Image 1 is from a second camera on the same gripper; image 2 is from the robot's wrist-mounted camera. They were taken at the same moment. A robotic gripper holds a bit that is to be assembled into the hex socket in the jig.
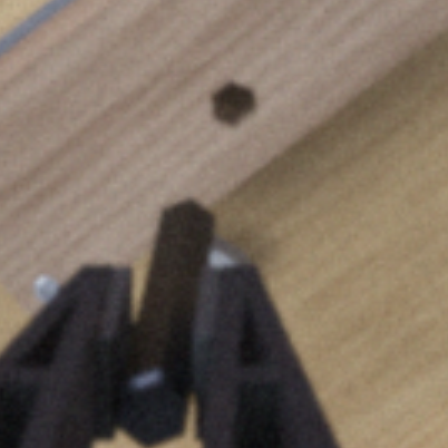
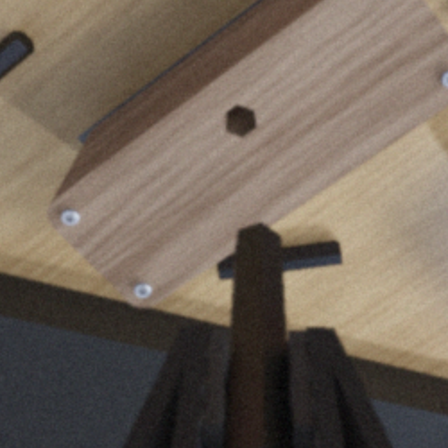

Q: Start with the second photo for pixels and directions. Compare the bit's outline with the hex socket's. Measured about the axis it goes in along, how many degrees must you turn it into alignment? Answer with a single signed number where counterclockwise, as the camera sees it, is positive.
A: +17.0 degrees

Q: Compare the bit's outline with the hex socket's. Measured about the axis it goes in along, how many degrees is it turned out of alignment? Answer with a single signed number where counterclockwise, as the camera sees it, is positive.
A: -17.0 degrees

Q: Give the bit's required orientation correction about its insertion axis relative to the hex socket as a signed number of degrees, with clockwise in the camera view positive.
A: -17.0°

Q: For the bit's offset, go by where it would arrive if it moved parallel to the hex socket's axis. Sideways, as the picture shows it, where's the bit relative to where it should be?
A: Too far right
